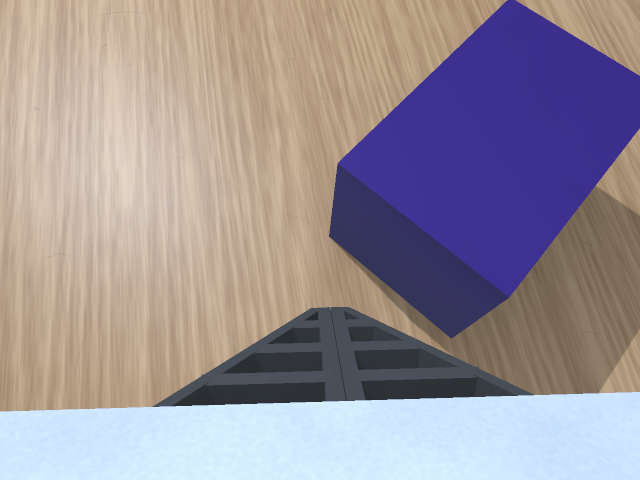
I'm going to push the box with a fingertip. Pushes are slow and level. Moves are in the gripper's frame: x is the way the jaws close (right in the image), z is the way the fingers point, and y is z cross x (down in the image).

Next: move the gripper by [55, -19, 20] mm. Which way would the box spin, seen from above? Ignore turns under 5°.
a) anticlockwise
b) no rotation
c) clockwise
a

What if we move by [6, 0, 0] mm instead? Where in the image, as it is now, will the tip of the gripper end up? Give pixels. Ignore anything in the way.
[354, 324]

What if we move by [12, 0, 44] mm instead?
[357, 251]
